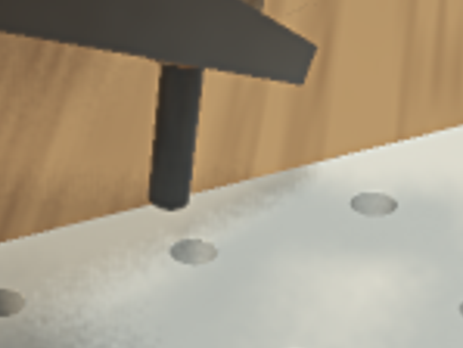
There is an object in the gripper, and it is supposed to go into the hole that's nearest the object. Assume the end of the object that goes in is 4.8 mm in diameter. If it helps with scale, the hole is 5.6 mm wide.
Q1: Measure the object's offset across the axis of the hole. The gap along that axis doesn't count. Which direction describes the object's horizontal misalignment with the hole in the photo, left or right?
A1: Left

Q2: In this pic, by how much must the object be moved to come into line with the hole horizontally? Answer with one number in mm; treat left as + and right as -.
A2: -3.1 mm

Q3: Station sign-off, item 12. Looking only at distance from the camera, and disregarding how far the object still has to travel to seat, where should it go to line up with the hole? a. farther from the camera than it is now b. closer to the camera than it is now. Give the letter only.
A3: a

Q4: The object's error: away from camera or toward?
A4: Toward the camera.

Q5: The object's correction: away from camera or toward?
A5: Away from the camera.

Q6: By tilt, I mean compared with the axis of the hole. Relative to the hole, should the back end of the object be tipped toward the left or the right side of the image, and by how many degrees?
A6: Toward the left side, 4 degrees
